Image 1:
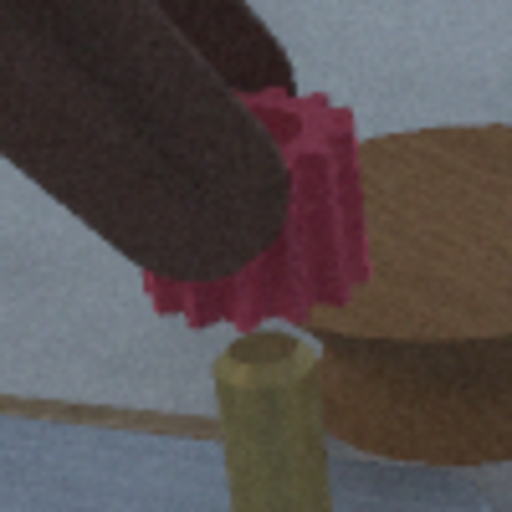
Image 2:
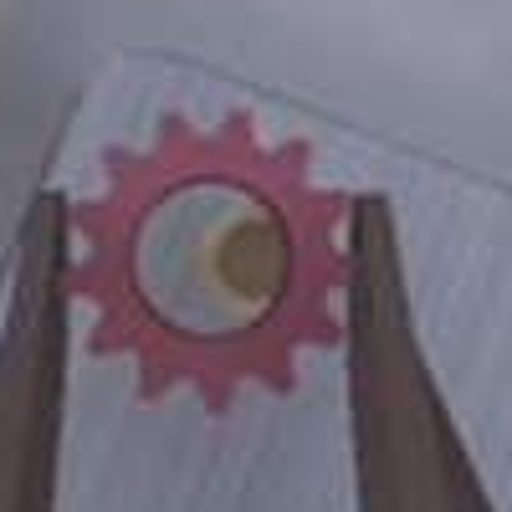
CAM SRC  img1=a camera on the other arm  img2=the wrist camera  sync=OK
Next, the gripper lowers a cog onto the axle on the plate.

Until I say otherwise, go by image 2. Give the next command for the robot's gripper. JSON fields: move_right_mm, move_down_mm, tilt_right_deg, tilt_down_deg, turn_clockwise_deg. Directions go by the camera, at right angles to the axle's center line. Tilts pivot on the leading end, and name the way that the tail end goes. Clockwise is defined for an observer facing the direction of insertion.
{"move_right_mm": 4.9, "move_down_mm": 0.1, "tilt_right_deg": 1, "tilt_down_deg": -1, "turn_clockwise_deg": 0}

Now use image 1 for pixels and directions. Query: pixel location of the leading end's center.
(258, 278)

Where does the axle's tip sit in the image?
(262, 347)

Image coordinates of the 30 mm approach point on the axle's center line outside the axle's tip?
(234, 115)

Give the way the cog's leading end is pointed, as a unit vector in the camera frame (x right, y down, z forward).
[0.07, 0.88, 0.46]

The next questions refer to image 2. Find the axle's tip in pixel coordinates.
(256, 259)

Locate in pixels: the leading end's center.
(209, 257)

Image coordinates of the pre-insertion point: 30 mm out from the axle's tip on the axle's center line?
(270, 257)

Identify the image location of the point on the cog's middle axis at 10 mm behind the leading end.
(210, 258)

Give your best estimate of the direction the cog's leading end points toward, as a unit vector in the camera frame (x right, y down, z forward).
[0.00, 0.14, 0.99]

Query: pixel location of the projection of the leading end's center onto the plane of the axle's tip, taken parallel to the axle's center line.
(208, 258)

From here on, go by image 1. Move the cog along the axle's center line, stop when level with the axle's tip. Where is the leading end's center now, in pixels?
(264, 327)
